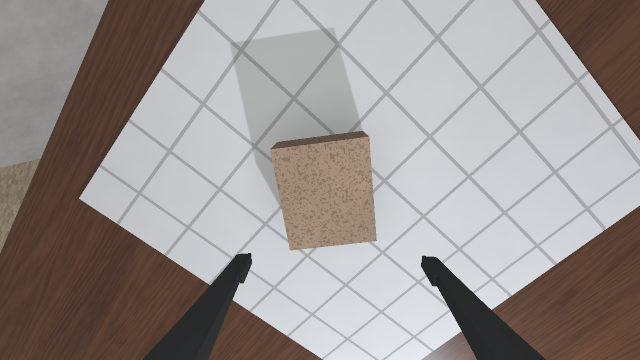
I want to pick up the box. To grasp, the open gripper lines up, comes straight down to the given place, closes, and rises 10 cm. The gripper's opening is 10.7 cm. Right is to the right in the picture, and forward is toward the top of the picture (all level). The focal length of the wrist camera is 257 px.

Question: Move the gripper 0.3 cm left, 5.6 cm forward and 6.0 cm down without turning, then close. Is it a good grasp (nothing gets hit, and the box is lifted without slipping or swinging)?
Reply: Yes
